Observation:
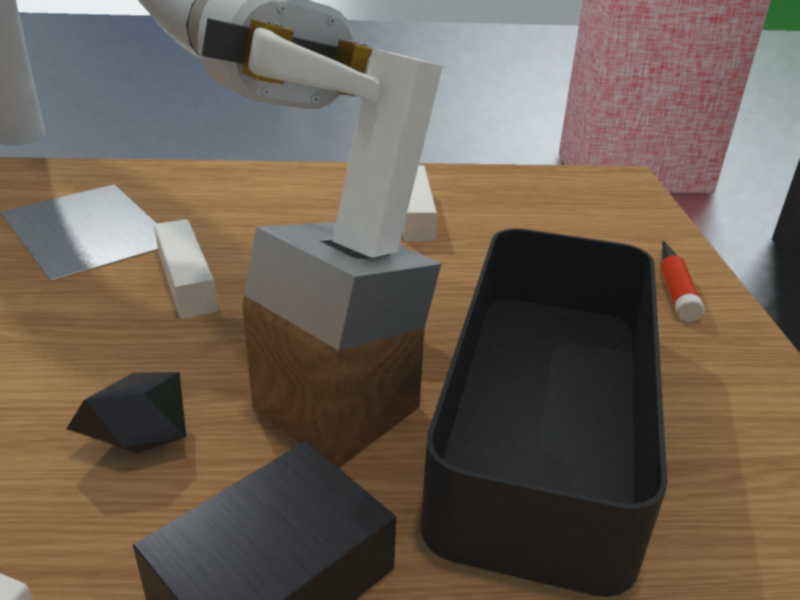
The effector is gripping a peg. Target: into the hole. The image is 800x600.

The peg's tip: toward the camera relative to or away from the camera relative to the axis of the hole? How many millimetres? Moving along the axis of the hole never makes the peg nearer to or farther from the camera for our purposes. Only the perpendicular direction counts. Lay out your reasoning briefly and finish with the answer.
Tip at (365, 246), hole at (355, 247)
Gap along the axis ≈ 2.8 mm
Pushed straight in, it lands at (364, 251)
Its miss has a component of 1.6 px toward the camera
Scale that way ≈ 0.52 px/mm
Offset = 1.6 / 0.52 = 3.1 mm
=> toward, 3.1 mm
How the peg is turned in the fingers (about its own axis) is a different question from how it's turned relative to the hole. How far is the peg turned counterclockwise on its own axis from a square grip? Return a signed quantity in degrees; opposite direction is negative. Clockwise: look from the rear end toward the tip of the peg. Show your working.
Across its tip, its midline runs from (345, 237) to (386, 254)
Square in the fingers, that would run from (350, 237) to (381, 255)
So it's rolled about 17° counterclockwise
=> 17
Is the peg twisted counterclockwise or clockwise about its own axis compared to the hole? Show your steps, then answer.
Across its tip, its midline runs from (345, 237) to (386, 254)
Matched to the hole, that would run from (347, 237) to (384, 254)
So it's rolled about 7° counterclockwise
=> counterclockwise
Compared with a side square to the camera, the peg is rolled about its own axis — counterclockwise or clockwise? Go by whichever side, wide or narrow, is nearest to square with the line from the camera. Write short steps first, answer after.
Across its tip, its midline runs from (345, 237) to (386, 254)
Square to the camera, that would run from (340, 240) to (390, 251)
So it's rolled about 31° clockwise
=> clockwise
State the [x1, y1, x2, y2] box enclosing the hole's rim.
[317, 236, 392, 259]
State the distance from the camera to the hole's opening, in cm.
39.4 cm
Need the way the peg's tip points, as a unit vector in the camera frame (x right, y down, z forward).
[-0.23, 0.92, 0.33]
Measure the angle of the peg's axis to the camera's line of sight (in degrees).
74°
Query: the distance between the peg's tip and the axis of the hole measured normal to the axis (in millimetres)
5.8 mm
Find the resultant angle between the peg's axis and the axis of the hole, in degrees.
0°
